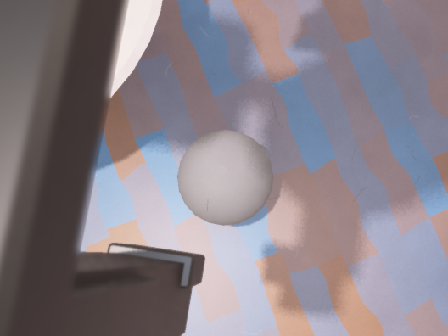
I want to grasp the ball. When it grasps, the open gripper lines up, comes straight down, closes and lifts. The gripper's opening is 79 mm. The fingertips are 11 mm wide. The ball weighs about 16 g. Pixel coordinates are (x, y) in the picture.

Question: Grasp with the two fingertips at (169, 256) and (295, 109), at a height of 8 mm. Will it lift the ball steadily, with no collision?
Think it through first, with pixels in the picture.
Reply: Way in: clear.
The fingers overlap it by 29 mm from their tips.
Width at the pads: 36 mm
Once gripped, the pads press on it head-on.
Weight: about 16 g
Center of mass: (225, 177), 2 mm horizontally from the middle of where it's gripped
The pads can hold that.
Answer: Yes.
